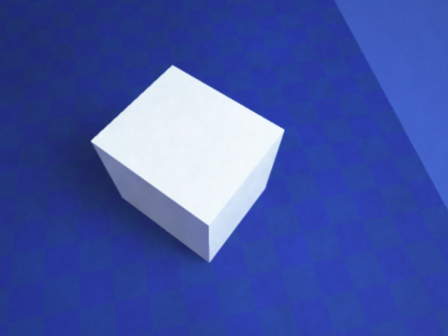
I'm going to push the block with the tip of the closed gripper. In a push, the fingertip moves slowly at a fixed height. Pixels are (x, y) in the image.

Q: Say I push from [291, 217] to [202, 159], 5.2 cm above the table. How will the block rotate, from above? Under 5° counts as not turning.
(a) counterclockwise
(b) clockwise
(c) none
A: c
